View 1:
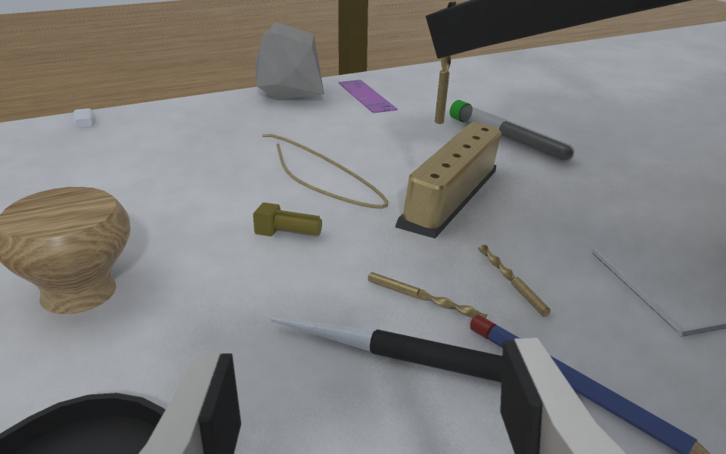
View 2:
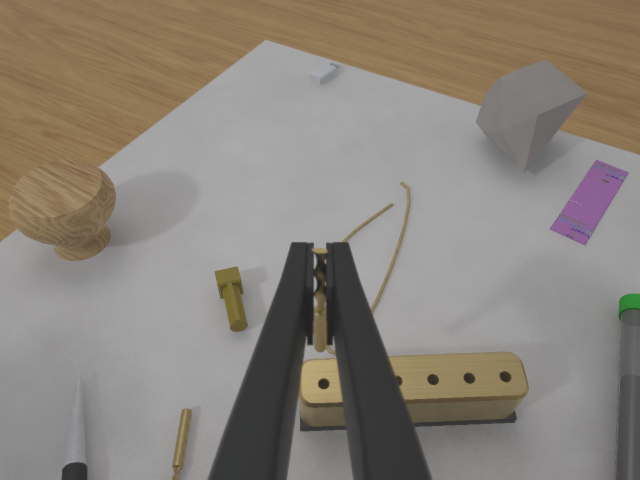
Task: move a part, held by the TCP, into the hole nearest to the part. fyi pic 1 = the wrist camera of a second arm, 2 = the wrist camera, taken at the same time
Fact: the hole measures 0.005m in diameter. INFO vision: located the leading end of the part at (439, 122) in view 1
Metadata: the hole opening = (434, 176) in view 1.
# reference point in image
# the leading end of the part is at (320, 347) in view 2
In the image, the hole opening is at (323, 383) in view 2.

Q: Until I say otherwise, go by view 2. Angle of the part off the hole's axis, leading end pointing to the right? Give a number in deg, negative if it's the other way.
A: +0.2
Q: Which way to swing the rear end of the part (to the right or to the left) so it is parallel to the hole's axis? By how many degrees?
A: Right, 0.2°
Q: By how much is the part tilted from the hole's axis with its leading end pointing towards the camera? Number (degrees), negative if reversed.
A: +3.8
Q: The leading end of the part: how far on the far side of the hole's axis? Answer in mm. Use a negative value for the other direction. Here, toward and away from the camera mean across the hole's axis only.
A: +2.3
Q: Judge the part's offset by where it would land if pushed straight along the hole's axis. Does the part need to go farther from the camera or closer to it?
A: Closer to the camera, by 2.3 mm.
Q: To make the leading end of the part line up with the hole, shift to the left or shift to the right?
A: Right
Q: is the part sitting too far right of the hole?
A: no
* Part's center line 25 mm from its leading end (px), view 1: (444, 73)
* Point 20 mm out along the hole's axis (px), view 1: (441, 141)
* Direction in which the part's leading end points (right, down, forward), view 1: [-0.04, 0.86, 0.51]
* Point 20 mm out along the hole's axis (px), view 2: (324, 364)
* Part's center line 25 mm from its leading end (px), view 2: (320, 311)
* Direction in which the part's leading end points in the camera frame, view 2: [0.00, 0.65, 0.76]
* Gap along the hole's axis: 29.9 mm
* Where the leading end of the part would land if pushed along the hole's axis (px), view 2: (320, 378)
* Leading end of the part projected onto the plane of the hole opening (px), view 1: (429, 175)
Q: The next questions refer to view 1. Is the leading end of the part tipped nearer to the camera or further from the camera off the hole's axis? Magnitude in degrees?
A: Nearer, 1.3°
